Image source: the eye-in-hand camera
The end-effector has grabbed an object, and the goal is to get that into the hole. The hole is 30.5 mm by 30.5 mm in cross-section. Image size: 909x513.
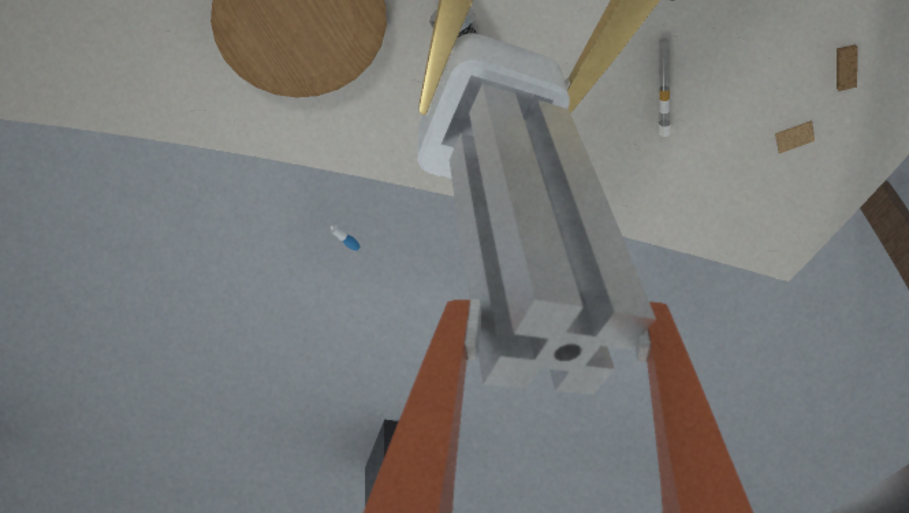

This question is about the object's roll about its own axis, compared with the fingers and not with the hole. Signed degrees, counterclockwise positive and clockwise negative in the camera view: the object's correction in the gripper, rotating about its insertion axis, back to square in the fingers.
25°

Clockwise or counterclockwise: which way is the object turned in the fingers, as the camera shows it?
clockwise

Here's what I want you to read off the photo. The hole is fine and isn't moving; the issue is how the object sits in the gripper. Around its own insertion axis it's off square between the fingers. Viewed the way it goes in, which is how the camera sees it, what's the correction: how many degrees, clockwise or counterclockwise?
25 degrees counterclockwise

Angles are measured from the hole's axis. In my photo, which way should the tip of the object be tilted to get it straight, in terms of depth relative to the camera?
Toward the camera

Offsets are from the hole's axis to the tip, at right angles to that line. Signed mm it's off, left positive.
-3 mm

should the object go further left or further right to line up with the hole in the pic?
further left

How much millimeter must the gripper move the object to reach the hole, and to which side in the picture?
3 mm to the left

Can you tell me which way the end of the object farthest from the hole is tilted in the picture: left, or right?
Right

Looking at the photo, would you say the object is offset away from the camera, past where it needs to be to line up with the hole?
No

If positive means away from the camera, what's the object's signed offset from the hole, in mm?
-5 mm
